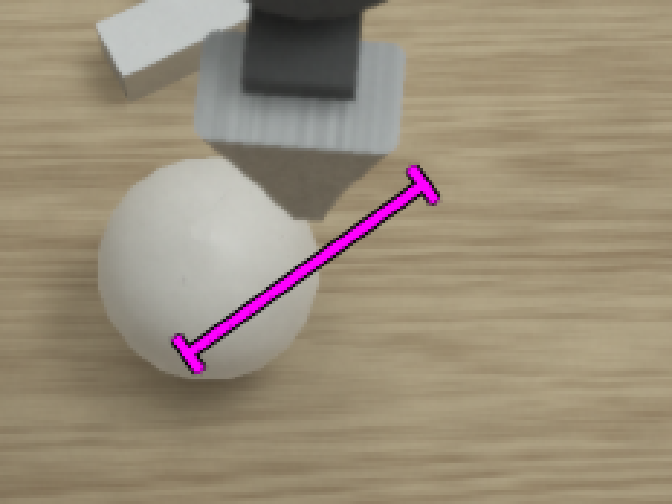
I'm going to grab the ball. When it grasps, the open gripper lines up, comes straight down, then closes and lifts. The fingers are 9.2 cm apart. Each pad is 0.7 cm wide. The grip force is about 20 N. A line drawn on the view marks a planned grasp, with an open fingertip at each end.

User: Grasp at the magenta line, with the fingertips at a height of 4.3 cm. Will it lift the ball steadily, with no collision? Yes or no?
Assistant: No
